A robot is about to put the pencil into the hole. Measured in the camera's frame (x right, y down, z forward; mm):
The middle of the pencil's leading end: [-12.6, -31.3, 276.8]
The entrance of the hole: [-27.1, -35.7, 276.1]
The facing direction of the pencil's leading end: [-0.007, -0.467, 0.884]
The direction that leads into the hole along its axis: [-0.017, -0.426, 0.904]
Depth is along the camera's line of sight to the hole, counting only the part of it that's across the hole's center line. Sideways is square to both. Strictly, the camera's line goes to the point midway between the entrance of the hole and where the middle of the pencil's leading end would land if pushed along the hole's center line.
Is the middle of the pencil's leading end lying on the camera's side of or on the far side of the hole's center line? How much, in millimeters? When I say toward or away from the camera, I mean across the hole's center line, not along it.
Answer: Far side, 1.8 mm
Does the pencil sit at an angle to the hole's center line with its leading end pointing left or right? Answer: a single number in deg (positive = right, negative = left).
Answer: 0.1
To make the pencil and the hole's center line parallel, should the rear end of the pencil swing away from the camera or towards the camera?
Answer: Towards
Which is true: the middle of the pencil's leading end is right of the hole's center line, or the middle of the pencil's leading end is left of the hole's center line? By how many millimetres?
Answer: Right, 15.1 mm
